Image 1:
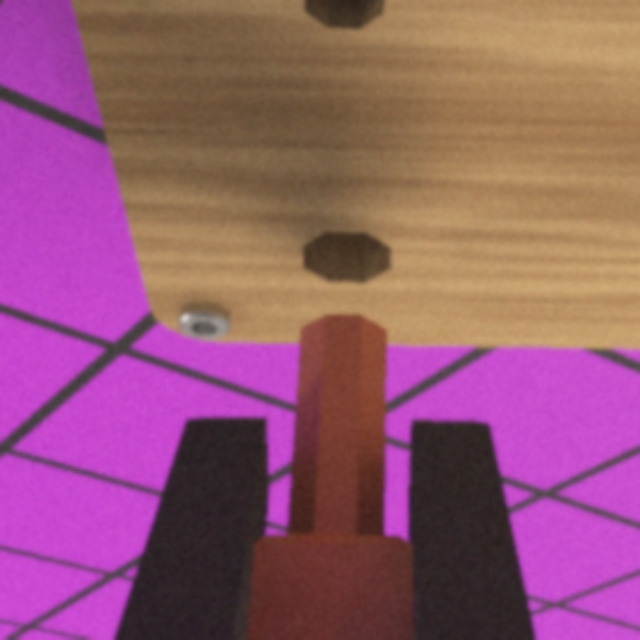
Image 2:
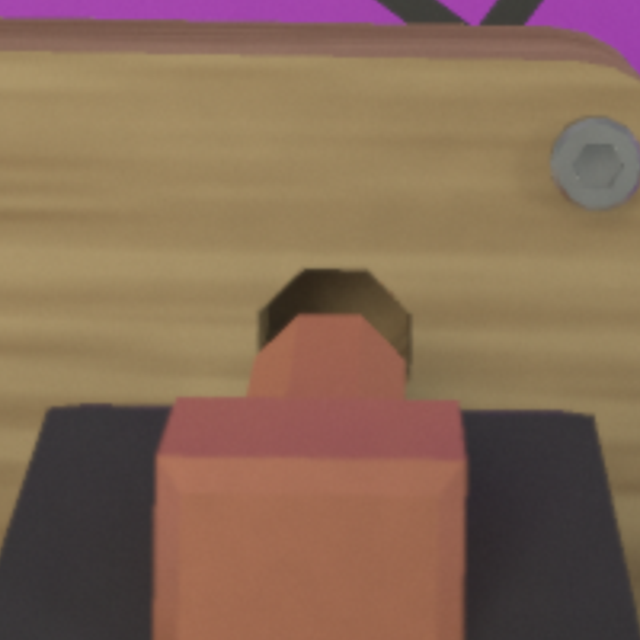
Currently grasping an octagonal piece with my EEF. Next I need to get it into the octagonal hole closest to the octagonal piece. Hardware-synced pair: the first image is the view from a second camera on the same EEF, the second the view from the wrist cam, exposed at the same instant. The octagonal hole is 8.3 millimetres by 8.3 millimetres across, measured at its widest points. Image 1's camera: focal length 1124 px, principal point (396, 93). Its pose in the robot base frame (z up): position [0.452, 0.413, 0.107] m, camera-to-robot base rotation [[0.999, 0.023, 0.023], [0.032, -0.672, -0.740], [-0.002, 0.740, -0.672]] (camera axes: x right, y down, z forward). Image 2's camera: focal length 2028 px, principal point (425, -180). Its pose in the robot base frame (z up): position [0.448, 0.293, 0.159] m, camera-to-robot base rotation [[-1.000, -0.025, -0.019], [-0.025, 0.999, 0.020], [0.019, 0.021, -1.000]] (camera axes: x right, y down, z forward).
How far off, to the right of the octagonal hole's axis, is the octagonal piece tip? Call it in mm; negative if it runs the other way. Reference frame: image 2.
0.0
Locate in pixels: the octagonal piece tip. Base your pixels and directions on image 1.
(344, 335)
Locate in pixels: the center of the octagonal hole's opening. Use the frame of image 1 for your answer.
(346, 258)
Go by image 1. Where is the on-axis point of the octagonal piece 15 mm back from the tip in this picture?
(337, 500)
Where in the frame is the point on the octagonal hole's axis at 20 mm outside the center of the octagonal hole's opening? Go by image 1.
(338, 463)
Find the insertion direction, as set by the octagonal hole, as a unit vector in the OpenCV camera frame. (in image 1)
[0.00, -0.74, 0.67]
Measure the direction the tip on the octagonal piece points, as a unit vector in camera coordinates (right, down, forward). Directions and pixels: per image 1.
[0.00, -0.74, 0.67]
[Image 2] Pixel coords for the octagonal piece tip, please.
(329, 387)
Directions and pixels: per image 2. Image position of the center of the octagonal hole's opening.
(333, 345)
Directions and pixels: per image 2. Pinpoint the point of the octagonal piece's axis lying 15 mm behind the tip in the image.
(319, 490)
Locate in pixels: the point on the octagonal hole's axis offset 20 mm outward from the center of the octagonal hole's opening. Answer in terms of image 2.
(322, 469)
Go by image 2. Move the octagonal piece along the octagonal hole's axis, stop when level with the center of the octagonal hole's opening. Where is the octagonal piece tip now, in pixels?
(333, 343)
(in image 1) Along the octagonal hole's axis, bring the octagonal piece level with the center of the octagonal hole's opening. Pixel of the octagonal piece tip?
(347, 259)
